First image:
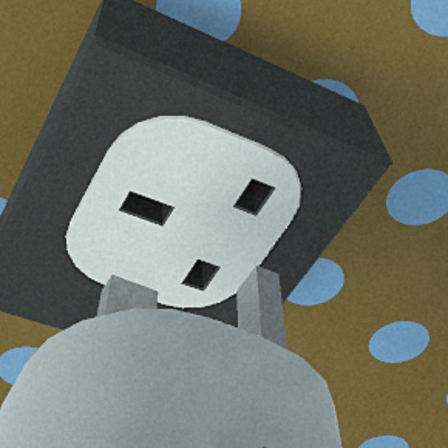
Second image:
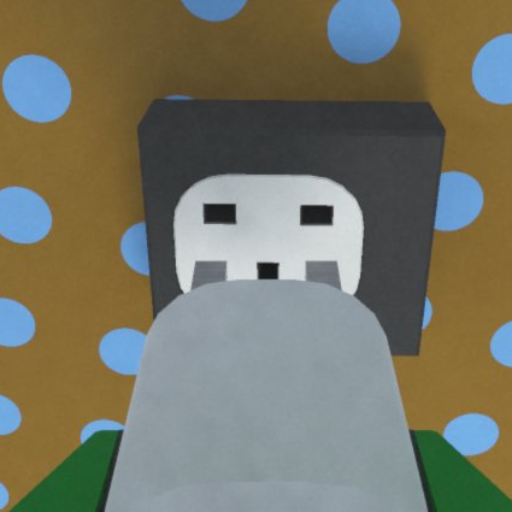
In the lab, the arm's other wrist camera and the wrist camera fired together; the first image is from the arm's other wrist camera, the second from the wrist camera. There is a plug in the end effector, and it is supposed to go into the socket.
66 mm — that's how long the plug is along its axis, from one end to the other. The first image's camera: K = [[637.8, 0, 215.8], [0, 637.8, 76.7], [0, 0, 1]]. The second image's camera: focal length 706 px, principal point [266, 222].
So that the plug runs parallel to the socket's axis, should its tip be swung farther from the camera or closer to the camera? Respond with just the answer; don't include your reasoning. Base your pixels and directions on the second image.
Farther
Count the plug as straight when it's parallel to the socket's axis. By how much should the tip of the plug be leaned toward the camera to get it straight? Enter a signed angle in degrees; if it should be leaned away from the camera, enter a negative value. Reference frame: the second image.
-2°
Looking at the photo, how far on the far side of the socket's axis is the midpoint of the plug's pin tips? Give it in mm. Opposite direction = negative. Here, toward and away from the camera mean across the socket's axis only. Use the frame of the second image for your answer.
1.8
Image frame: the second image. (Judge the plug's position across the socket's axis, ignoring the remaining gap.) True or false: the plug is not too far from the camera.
False
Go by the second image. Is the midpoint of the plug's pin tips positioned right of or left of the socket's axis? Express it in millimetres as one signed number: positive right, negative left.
0.3
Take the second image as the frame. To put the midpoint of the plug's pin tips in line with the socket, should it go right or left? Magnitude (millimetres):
0.3 mm left
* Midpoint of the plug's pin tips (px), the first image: [172, 303]
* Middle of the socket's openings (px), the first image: [182, 221]
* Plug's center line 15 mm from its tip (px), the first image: [166, 388]
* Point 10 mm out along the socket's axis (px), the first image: [183, 260]
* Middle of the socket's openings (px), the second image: [268, 251]
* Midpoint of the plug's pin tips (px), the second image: [266, 306]
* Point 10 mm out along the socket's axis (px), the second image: [266, 273]
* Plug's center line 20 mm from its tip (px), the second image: [266, 370]
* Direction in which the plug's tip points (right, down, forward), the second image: [0.00, -0.49, 0.87]
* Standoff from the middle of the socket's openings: 20.2 mm
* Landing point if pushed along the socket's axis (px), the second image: [269, 258]
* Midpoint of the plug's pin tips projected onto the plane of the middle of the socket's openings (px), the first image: [173, 219]
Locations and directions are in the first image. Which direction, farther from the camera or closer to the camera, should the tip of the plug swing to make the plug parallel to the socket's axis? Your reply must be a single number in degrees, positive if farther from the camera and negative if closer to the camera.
1
